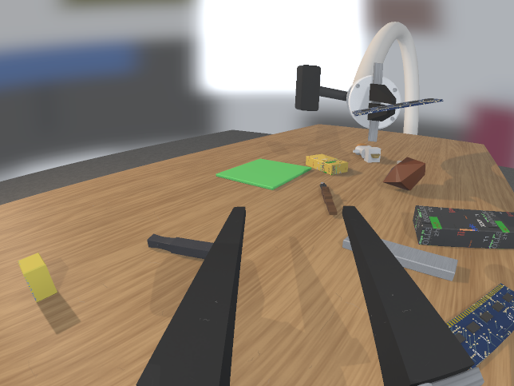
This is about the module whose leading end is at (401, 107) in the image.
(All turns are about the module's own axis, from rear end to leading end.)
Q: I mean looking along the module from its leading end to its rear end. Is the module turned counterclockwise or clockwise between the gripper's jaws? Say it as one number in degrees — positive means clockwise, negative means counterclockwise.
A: -15.3
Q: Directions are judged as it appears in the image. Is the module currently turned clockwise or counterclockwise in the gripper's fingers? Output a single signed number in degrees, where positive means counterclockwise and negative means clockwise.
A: 15.3
